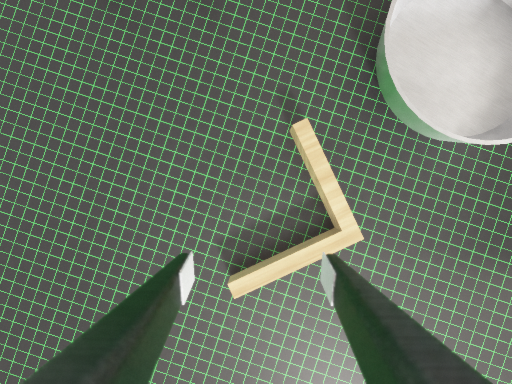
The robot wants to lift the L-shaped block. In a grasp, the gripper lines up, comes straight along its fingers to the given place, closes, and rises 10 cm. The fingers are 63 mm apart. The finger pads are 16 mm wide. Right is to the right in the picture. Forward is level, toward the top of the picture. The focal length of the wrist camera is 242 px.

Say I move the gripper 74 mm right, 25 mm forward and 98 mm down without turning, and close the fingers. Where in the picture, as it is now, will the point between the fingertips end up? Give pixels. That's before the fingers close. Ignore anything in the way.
(339, 206)

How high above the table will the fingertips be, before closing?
11 mm

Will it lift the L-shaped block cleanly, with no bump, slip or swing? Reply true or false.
true

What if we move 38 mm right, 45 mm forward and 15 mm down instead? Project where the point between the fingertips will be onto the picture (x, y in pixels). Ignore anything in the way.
(325, 177)

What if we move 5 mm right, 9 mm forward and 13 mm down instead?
(266, 243)

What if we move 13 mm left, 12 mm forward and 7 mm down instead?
(231, 238)

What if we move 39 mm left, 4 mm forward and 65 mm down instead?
(206, 236)

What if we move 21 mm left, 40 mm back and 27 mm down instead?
(223, 319)

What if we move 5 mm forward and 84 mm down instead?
(257, 230)

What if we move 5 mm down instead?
(257, 263)
